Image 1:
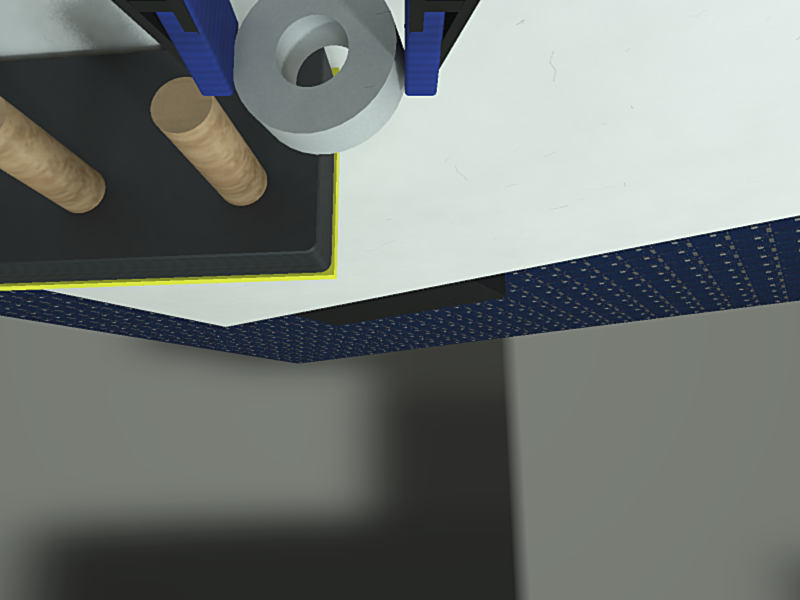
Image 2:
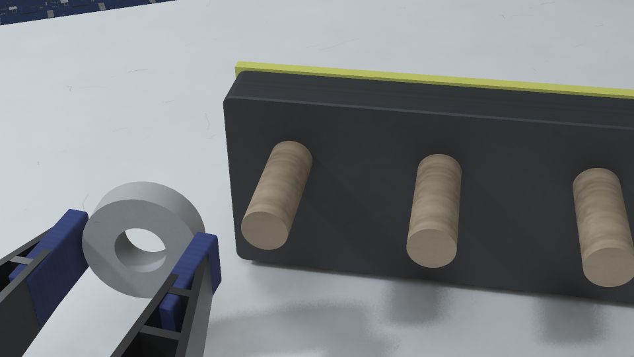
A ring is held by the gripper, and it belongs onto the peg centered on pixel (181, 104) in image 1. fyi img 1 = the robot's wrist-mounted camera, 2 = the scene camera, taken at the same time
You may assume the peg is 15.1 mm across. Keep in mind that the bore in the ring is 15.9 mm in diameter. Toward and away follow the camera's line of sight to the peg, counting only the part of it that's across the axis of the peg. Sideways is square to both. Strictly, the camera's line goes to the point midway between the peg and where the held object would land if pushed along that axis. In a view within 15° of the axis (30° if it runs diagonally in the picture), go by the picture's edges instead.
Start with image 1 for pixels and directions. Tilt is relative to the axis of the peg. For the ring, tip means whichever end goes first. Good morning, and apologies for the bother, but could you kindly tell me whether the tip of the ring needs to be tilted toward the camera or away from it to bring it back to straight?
Toward
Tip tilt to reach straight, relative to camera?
2.6° toward the camera.
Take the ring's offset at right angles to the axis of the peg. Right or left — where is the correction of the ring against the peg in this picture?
Left
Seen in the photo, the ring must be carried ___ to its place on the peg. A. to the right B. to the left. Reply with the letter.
B
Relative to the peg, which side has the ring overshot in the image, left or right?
Right
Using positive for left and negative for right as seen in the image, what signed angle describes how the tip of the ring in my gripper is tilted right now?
-9.0°
